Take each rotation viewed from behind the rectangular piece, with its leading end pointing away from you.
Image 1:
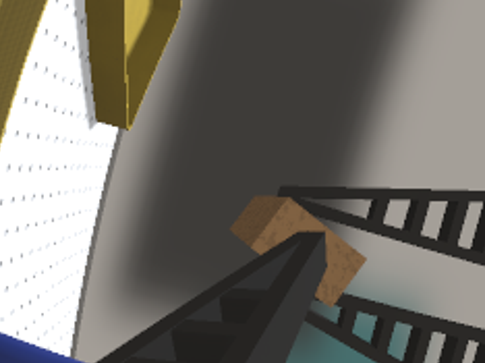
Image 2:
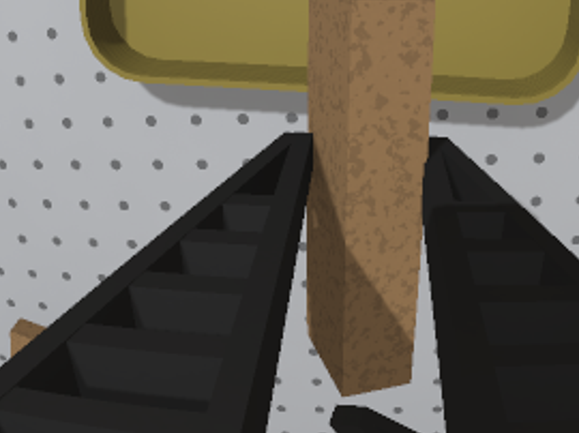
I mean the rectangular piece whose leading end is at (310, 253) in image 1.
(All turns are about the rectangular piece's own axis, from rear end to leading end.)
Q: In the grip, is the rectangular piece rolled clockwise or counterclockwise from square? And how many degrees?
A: counterclockwise, 21 deg
